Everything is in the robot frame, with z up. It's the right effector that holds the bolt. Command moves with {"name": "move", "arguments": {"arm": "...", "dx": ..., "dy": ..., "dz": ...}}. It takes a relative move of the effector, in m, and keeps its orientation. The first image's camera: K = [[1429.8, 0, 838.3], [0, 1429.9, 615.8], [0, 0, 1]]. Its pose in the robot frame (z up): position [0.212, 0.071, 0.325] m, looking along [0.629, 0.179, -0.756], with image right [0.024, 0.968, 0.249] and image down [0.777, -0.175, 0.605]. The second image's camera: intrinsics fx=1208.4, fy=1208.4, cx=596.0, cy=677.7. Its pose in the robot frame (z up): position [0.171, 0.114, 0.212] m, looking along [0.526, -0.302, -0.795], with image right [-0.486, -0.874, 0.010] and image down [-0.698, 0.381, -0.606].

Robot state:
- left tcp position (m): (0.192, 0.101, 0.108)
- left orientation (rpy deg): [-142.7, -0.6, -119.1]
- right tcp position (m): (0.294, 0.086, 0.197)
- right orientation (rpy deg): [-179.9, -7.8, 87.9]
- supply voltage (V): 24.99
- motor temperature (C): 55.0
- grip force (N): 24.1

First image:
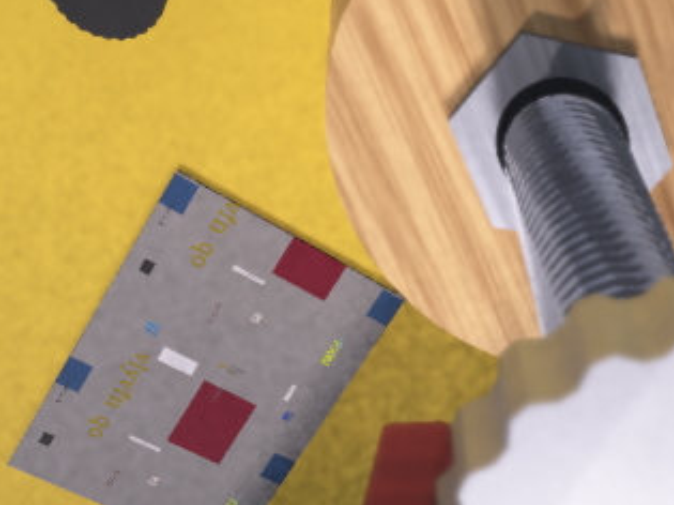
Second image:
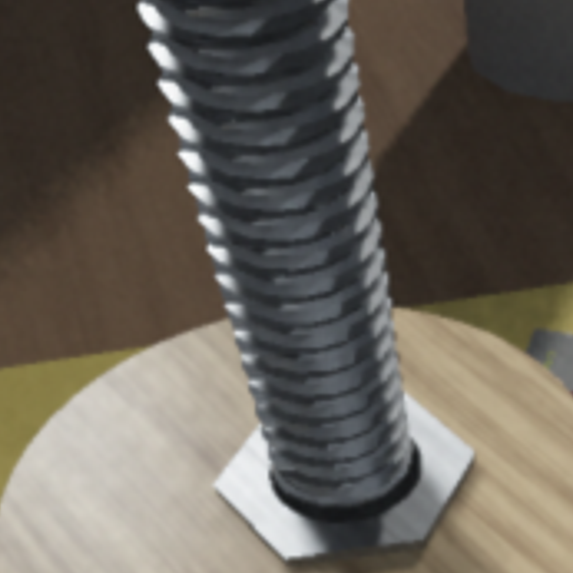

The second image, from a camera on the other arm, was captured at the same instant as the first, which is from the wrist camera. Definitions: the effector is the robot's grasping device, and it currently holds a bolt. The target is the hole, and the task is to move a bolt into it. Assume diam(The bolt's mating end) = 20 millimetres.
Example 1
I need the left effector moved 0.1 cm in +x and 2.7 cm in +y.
{"name": "move", "arguments": {"arm": "left", "dx": 0.001, "dy": 0.027, "dz": 0.000}}
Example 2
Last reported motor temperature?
55.0 C
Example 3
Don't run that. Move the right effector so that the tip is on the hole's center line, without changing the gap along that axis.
{"name": "move", "arguments": {"arm": "right", "dx": -0.001, "dy": 0.000, "dz": 0.000}}
